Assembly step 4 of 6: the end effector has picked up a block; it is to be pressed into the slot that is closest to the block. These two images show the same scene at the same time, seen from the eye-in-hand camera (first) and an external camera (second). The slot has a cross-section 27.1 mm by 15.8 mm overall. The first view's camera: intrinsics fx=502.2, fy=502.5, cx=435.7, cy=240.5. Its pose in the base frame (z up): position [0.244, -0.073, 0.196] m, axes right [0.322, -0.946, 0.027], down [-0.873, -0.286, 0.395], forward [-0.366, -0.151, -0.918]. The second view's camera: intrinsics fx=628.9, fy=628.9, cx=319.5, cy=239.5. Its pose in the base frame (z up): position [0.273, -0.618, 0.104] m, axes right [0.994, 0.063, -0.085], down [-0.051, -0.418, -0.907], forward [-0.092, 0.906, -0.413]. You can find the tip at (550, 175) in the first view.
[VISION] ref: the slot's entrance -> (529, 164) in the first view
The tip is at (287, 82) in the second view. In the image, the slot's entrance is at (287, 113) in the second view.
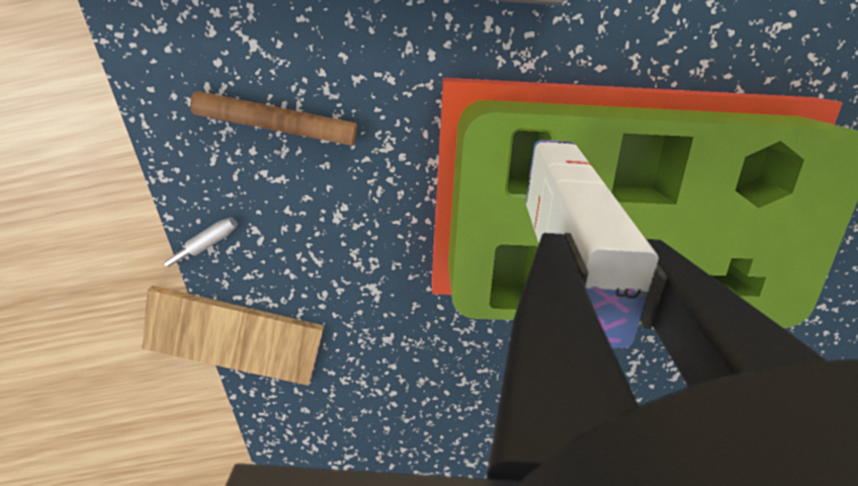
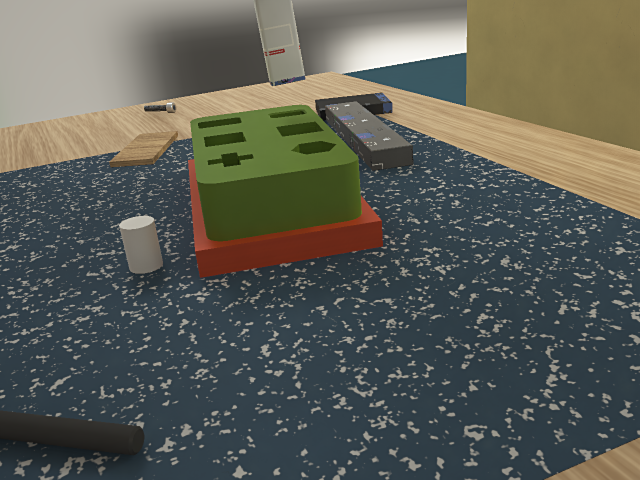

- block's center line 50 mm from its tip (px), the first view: (580, 237)
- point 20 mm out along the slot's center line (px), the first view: (539, 177)
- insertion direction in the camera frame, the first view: [-0.03, -0.40, 0.92]
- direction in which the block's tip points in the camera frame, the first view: [0.03, -0.46, 0.89]
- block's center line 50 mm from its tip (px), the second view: (274, 13)
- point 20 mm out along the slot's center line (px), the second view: (284, 88)
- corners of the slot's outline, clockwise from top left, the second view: (269, 113), (302, 109), (306, 113), (271, 118)
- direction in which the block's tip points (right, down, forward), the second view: [0.17, 0.91, 0.37]
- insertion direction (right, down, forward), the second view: [0.09, 0.91, 0.41]
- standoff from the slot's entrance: 24.7 mm
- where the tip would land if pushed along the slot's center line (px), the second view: (291, 113)
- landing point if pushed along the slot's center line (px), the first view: (536, 159)
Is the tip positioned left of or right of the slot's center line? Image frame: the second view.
right
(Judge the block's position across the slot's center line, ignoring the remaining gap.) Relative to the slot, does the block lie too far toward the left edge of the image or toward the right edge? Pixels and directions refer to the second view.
It lies too far toward the right edge.
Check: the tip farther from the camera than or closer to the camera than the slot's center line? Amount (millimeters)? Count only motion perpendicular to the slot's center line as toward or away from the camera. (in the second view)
closer, 2.1 mm
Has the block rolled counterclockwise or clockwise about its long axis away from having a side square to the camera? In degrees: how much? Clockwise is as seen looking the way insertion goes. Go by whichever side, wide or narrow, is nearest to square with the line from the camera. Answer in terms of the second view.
counterclockwise, 8°
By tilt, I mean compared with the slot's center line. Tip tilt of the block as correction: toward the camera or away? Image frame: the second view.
As correction, the tip should be tilted 2° away from the camera.
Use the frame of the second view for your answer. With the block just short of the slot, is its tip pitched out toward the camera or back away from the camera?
Out toward the camera
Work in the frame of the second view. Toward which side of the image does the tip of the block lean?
Right
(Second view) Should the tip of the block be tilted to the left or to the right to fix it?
The tip should be tilted to the left.
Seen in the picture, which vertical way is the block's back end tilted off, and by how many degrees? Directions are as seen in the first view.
Down, 4°
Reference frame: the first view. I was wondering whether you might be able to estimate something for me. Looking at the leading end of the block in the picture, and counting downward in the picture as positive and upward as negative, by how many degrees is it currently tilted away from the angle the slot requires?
-4°
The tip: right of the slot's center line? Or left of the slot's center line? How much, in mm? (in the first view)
right, 2.6 mm
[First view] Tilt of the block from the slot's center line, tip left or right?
right
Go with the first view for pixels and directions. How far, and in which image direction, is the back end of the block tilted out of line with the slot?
3° to the left
